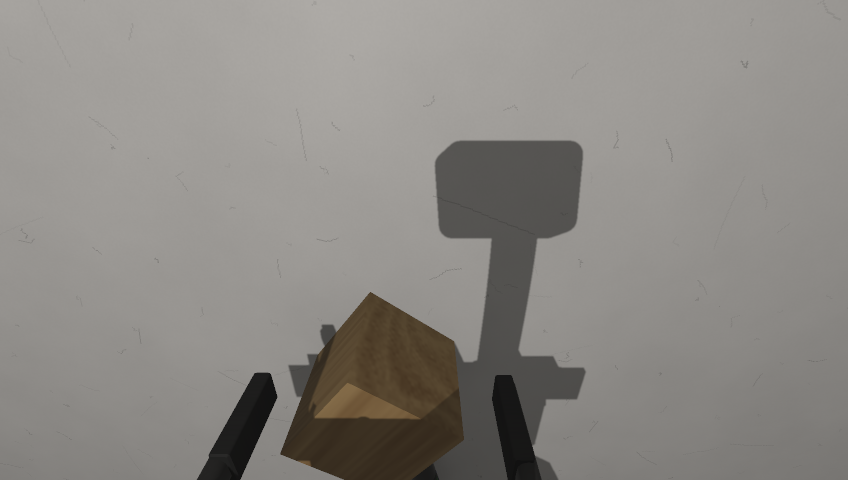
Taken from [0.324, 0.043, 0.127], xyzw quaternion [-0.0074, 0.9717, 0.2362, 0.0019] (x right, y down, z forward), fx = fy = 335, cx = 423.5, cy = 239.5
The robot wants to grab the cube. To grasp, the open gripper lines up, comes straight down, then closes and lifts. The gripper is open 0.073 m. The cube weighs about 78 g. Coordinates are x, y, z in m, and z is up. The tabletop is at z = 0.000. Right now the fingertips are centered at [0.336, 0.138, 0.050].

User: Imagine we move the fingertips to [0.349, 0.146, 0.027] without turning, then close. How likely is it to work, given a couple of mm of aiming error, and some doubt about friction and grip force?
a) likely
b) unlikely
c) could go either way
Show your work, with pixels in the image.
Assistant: Open fingertips: [270, 349] and [449, 351]
Their height above the table: 0.027 m
Way in: clear.
The fingers overlap it by 0.023 m from their tips.
They meet a corner or a slope.
That's too steep for friction to hold.
Answer: b

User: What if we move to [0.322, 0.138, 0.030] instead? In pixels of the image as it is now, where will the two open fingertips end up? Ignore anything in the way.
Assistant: [332, 341] and [520, 342]

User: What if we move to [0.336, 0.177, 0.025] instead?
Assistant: [315, 397] and [475, 398]

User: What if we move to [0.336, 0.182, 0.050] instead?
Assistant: [296, 461] and [481, 462]

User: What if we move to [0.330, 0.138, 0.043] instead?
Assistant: [300, 368] and [507, 370]

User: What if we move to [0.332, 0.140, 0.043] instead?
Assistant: [296, 370] and [502, 372]
